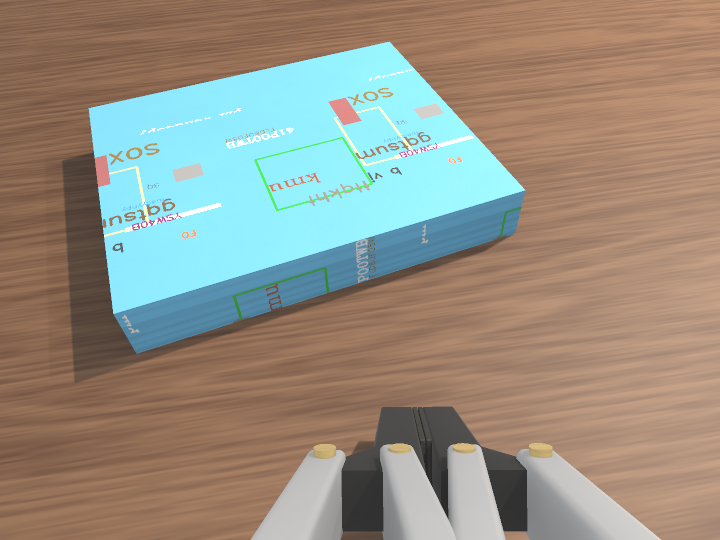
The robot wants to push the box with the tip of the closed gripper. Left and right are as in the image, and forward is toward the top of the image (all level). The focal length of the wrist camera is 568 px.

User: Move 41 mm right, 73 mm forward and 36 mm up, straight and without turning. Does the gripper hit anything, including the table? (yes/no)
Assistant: no

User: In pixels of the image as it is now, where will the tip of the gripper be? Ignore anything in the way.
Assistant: [536, 156]

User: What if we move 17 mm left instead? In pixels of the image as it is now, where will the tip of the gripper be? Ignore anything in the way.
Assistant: [357, 429]

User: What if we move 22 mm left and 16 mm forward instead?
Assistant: [340, 380]
